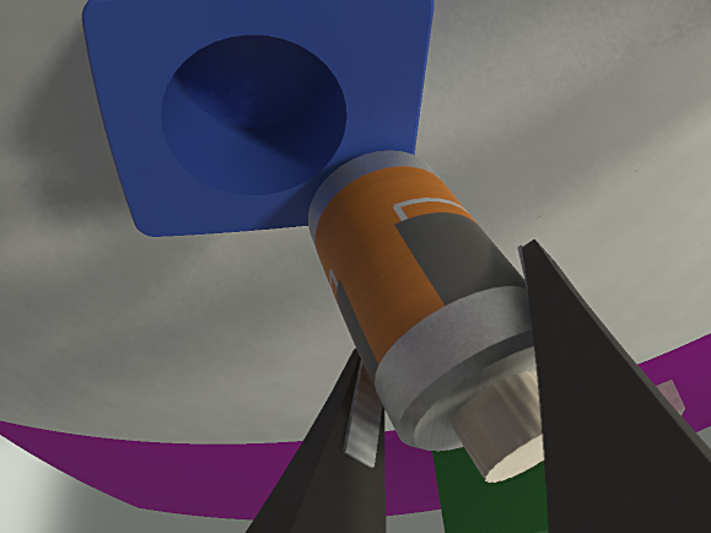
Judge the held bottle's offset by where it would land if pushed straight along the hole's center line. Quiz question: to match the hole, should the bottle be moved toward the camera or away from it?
Toward it
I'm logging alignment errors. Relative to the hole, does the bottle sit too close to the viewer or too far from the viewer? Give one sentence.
It sits too far from the viewer.
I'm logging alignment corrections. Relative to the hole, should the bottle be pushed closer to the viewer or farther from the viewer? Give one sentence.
It should be pushed closer to the viewer.
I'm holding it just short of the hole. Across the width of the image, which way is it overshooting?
To the right.
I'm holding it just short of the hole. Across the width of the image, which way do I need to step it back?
To the left.
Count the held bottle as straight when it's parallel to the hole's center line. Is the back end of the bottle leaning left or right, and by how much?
Right, 7°
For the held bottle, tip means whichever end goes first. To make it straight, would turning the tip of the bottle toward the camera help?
Yes
